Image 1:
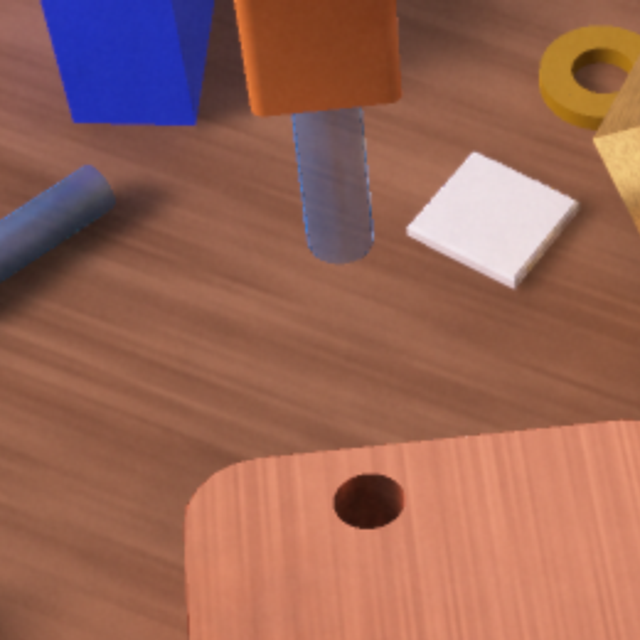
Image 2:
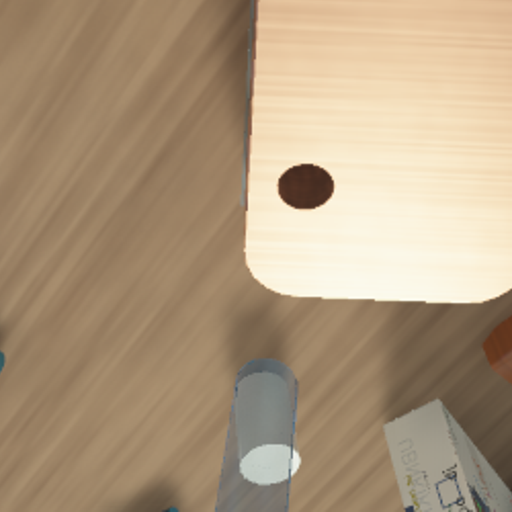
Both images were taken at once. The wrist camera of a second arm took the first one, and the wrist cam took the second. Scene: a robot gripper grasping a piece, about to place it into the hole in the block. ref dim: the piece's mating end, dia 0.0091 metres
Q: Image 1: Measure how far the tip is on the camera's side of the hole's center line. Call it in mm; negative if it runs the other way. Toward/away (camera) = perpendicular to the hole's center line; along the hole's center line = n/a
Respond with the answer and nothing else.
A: -7.5

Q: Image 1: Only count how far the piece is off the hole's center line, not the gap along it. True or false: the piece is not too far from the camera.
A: False

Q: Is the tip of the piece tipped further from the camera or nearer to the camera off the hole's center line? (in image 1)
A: nearer

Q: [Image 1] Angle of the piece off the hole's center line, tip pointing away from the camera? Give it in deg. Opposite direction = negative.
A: -6
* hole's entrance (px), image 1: [369, 501]
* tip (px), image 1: [341, 245]
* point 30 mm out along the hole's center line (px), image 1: [353, 366]
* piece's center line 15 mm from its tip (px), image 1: [331, 153]
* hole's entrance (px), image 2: [305, 187]
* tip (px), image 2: [267, 378]
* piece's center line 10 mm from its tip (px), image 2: [260, 436]
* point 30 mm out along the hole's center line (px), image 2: [313, 301]
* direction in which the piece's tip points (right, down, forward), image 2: [0.10, -0.44, 0.89]
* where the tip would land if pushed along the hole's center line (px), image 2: [266, 184]
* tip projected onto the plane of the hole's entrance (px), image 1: [366, 463]
